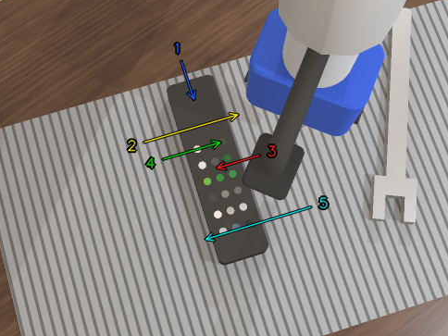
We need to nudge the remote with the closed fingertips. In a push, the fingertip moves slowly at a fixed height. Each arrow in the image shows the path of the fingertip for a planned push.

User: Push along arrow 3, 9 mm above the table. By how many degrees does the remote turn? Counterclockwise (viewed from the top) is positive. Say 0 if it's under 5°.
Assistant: 0
